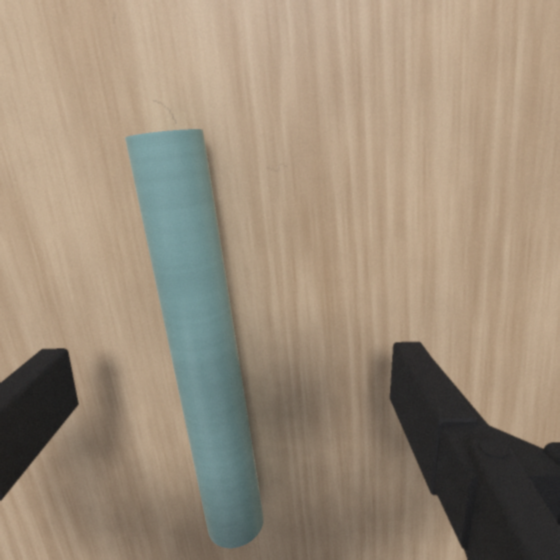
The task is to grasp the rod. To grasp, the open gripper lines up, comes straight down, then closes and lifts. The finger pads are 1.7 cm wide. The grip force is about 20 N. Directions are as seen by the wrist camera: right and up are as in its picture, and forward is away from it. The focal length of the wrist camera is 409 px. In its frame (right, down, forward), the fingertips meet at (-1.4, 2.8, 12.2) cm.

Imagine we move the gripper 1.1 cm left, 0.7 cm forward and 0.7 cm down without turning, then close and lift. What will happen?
The fingers miss it, and close on air.
